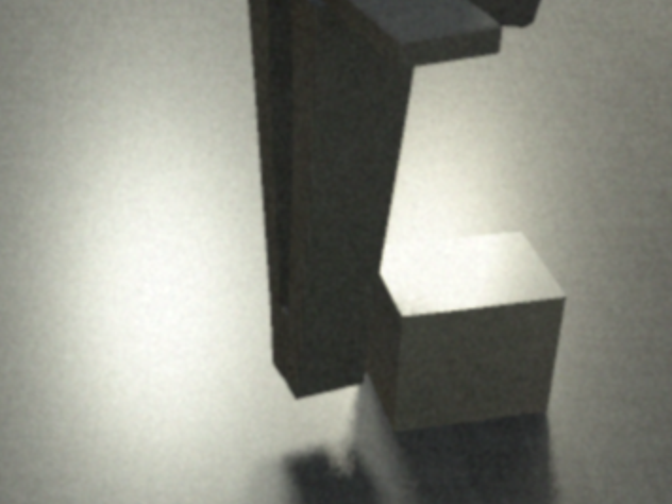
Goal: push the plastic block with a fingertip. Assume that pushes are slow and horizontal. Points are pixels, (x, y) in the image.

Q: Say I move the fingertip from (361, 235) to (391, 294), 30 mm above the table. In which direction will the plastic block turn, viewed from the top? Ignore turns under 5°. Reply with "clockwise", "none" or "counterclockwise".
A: counterclockwise
